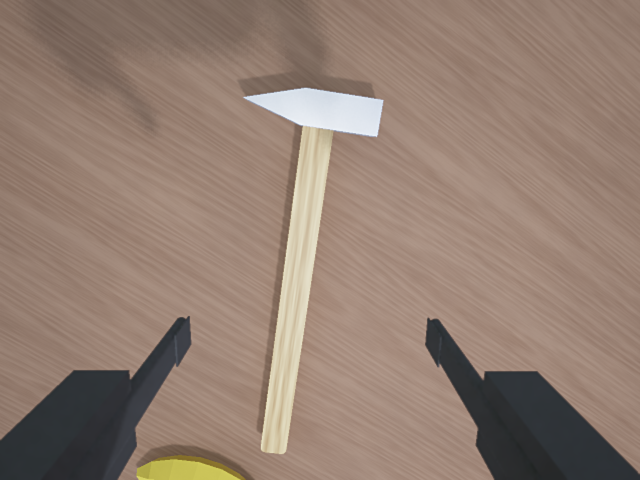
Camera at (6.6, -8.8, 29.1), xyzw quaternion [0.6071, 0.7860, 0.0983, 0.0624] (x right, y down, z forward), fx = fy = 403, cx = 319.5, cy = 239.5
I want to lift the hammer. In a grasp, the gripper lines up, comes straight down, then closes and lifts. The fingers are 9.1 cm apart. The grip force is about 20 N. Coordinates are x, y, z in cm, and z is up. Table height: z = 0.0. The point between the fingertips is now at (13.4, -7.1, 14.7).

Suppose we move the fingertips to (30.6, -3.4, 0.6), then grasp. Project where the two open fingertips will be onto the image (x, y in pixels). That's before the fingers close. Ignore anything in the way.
(246, 449) and (356, 449)

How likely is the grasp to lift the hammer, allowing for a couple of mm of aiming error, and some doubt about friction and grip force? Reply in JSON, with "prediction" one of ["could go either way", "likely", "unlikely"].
{"prediction": "unlikely"}

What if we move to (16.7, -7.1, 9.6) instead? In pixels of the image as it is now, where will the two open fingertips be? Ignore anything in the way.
(207, 343) and (379, 344)

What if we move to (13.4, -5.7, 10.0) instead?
(245, 294) and (426, 295)
